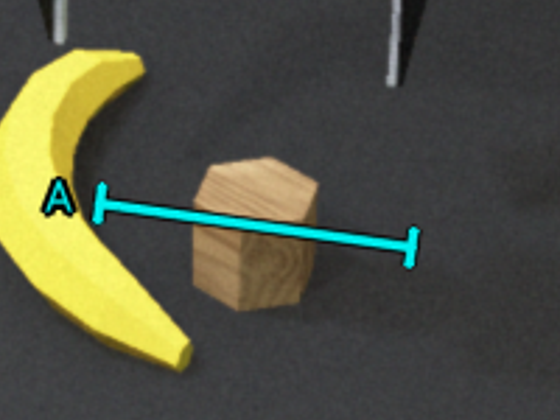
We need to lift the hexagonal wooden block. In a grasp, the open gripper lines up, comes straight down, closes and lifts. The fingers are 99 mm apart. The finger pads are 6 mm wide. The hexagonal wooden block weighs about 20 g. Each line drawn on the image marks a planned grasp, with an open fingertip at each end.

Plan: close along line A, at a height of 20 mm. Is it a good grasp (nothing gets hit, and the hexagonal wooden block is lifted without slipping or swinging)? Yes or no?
Yes
